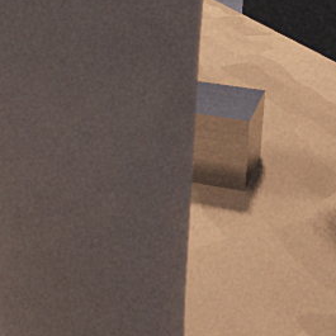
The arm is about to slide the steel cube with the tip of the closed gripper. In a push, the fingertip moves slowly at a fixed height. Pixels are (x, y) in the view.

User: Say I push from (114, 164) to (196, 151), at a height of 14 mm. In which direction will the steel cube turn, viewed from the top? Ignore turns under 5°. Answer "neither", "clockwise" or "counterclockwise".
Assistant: counterclockwise
